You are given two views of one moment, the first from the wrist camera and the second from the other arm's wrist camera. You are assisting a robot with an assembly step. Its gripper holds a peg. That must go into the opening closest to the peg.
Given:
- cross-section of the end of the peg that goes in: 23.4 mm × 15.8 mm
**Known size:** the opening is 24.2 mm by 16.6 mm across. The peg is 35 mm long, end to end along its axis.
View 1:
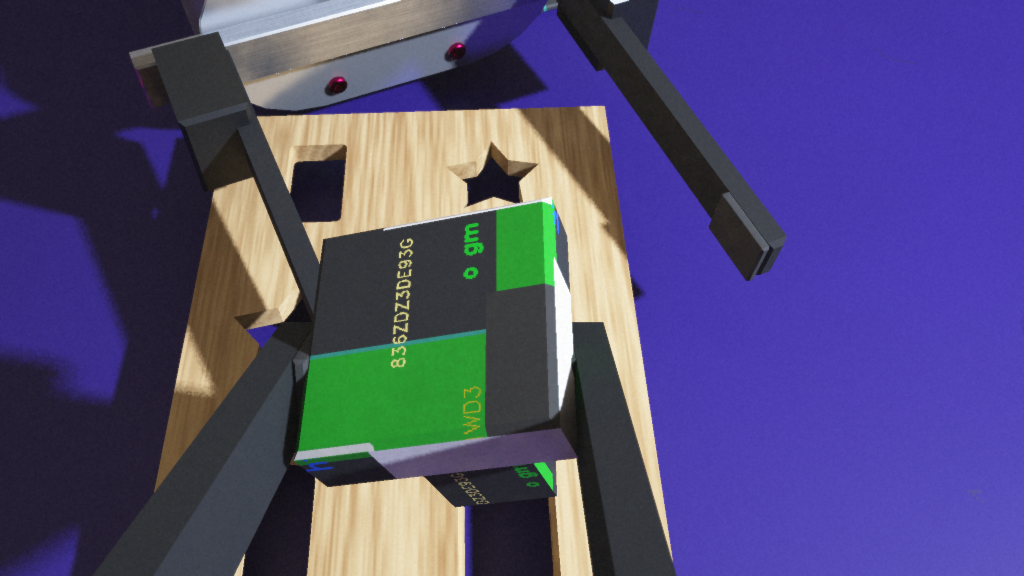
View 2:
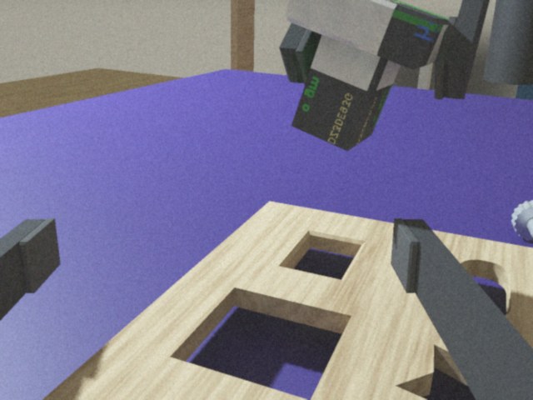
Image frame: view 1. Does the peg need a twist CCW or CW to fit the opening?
It needs a 3° twist CCW.
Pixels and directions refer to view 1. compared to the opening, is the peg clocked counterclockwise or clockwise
clockwise
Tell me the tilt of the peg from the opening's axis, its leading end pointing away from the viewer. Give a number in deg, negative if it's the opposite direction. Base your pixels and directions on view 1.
3
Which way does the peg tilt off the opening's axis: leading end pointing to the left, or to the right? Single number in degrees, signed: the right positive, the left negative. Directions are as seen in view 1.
16
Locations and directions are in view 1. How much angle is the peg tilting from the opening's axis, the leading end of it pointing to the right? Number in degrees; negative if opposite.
16
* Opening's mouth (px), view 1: (507, 517)
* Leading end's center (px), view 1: (505, 429)
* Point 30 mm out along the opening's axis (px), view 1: (506, 447)
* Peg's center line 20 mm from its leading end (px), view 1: (463, 372)
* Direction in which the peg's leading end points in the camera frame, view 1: [0.28, 0.52, 0.81]
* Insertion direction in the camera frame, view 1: [0.00, 0.58, 0.81]
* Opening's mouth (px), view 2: (324, 253)
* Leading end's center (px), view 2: (333, 130)
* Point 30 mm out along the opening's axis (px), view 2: (331, 153)
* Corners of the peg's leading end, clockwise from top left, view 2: (290, 125), (321, 113), (371, 134), (347, 151)
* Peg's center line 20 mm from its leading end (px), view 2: (361, 57)
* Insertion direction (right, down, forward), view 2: [-0.02, 0.93, 0.37]
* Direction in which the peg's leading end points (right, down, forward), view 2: [-0.29, 0.86, 0.42]
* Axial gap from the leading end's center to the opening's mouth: 36.4 mm
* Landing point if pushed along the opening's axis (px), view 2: (324, 253)
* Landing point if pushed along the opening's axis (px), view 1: (506, 517)
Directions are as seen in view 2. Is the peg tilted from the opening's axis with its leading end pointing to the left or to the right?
Left
